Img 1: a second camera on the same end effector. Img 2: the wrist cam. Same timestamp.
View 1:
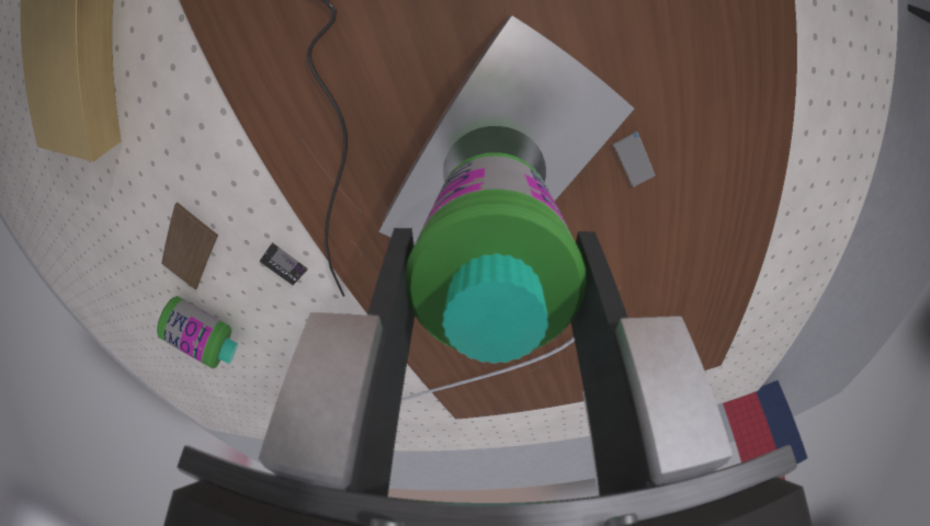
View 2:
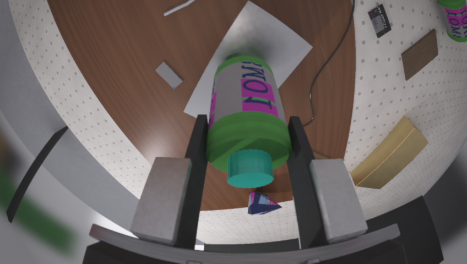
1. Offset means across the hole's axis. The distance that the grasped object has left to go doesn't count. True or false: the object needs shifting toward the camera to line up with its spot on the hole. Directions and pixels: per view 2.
False
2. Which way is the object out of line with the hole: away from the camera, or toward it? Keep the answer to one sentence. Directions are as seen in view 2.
It is out of line toward the camera.
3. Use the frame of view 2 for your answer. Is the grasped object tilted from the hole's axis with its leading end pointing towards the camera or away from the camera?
Towards
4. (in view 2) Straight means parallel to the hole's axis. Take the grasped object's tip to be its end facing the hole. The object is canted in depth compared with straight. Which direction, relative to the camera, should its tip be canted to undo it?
Away from the camera
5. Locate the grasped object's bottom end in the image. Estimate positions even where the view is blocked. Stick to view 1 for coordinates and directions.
[494, 205]
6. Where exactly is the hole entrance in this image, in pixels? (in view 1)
[494, 174]
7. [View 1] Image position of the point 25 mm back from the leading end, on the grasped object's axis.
[494, 228]
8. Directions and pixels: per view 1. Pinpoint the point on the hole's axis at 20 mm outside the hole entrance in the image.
[496, 196]
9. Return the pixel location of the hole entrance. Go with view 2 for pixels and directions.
[242, 77]
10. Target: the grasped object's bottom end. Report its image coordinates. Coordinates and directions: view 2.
[243, 80]
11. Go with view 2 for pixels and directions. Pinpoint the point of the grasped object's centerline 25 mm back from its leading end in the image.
[245, 102]
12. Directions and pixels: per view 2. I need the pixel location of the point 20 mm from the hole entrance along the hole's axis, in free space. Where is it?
[242, 87]
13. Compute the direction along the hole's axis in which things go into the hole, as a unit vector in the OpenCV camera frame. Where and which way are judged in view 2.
[0.03, -0.66, 0.75]
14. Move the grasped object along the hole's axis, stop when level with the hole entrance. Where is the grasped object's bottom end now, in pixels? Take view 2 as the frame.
[243, 71]
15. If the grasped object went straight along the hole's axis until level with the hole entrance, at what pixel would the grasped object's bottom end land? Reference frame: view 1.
[492, 185]
